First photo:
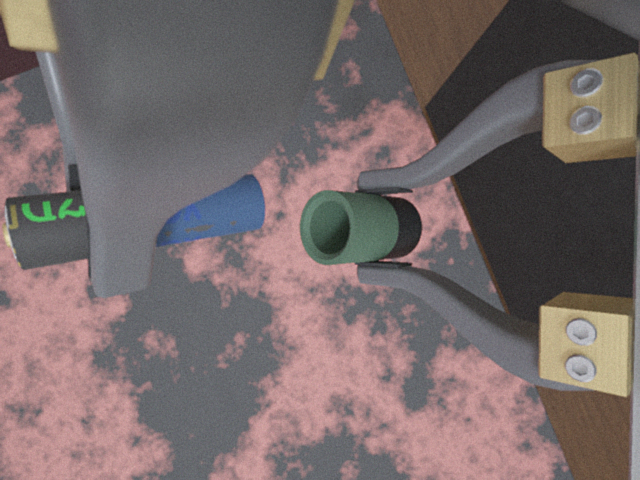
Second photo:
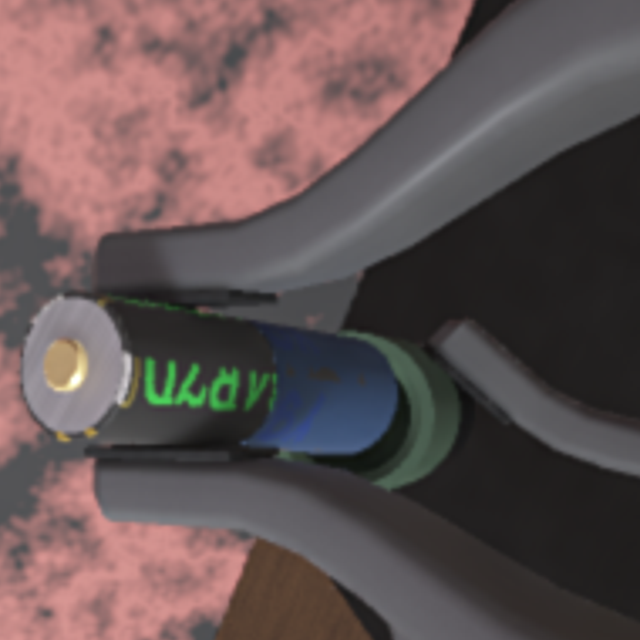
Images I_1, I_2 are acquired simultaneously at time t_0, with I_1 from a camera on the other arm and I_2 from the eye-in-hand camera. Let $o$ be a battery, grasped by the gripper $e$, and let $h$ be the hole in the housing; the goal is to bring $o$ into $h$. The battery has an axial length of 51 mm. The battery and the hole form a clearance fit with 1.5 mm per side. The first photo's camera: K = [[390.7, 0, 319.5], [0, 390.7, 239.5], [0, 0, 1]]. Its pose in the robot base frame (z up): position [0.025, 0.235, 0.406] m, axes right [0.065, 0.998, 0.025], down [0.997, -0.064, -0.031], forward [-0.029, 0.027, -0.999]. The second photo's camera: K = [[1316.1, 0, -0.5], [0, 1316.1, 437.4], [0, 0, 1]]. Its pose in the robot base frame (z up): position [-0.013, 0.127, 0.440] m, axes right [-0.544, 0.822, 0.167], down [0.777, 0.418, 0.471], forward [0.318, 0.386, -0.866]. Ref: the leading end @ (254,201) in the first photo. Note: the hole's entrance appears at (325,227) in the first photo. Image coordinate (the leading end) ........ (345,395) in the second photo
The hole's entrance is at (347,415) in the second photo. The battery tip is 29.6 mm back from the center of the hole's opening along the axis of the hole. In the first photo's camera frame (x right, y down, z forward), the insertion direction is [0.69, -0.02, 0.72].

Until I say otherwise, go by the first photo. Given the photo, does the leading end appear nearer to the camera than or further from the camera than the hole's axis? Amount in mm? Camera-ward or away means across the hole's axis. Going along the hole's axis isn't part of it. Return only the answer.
2 mm nearer
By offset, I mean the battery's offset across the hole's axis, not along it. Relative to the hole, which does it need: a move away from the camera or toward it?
away
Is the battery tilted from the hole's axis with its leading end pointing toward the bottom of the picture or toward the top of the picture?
up
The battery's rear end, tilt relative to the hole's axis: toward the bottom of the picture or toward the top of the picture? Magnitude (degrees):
10 deg down
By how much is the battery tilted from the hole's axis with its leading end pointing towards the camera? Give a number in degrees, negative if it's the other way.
15
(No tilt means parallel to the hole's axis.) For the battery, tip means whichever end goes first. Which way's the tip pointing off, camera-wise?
Toward the camera.
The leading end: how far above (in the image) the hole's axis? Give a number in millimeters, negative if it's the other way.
7
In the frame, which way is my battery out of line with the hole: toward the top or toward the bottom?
top
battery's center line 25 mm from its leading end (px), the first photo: (151,215)
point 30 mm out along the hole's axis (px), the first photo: (247,227)
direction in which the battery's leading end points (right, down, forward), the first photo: [0.85, -0.18, 0.50]
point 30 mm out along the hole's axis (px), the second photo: (291,420)
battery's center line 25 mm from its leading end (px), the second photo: (224,382)
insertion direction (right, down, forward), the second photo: [0.46, -0.04, 0.89]
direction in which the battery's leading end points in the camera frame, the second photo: [0.71, 0.03, 0.71]
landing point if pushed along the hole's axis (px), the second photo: (393,393)
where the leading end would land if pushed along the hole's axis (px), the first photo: (331,206)
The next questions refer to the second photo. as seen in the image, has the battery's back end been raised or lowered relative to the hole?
it's been raised.
